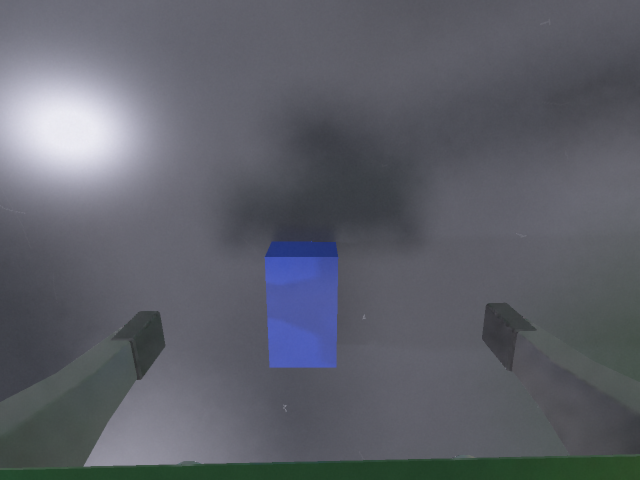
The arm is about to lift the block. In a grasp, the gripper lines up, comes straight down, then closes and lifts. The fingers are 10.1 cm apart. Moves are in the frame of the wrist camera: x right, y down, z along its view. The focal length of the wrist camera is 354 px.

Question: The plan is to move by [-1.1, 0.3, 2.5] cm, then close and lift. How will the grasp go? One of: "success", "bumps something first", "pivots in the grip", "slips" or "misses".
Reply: misses

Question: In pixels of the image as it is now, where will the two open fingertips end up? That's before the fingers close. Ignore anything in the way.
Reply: [163, 320] and [424, 313]
